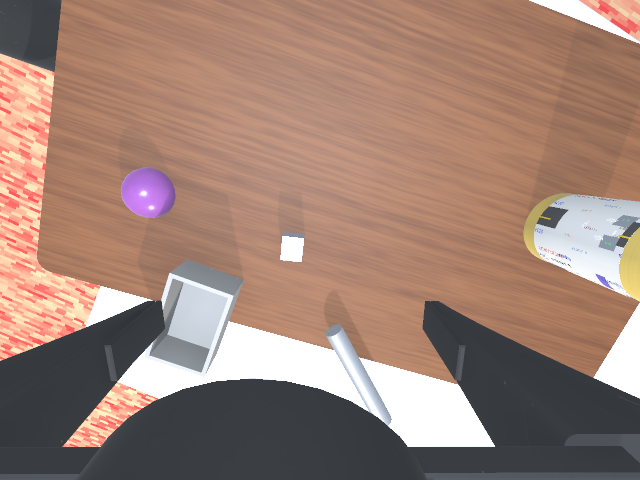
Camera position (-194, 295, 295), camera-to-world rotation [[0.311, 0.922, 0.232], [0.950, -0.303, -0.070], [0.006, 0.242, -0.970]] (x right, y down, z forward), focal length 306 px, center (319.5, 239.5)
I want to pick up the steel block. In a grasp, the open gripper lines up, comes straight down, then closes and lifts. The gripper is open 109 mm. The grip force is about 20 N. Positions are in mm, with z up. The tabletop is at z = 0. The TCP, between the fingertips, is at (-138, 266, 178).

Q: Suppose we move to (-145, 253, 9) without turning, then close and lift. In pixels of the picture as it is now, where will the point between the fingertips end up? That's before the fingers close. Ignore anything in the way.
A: (292, 227)

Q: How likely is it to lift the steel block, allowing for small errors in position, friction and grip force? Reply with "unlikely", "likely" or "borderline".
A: unlikely
